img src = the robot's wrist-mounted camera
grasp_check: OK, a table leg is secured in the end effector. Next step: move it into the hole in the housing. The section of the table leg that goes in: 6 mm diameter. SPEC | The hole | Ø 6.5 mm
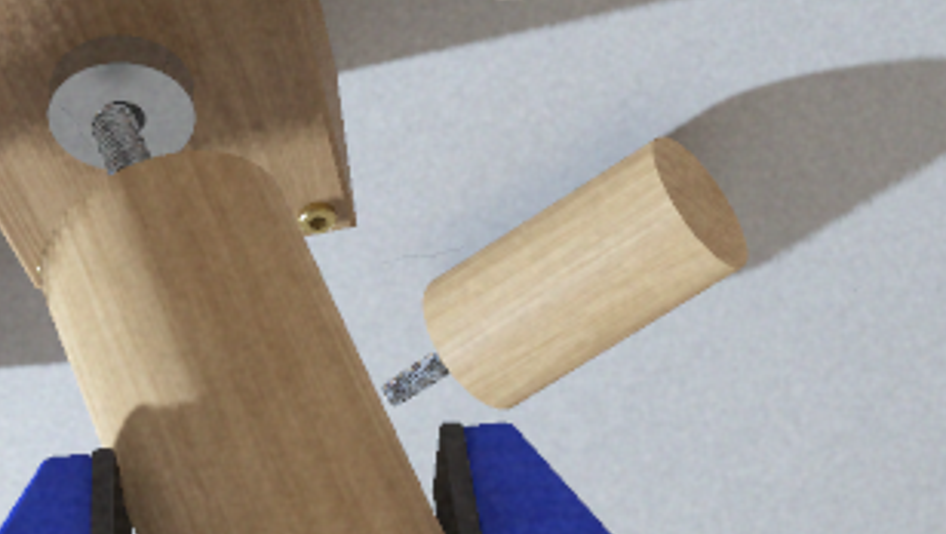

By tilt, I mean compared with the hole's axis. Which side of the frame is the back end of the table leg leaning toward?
Right
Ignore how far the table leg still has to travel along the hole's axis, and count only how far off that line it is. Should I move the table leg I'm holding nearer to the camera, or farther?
I should move it farther.
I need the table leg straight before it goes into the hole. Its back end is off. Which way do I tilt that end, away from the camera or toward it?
Away from the camera.
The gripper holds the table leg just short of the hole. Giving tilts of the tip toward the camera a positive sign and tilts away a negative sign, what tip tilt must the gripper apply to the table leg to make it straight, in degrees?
+4°
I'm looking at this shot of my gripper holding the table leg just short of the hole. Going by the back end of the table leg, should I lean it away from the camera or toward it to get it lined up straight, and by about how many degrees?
Away from the camera, 4°
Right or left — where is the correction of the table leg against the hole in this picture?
Right
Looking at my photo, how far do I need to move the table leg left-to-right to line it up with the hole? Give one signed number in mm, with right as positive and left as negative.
+1 mm
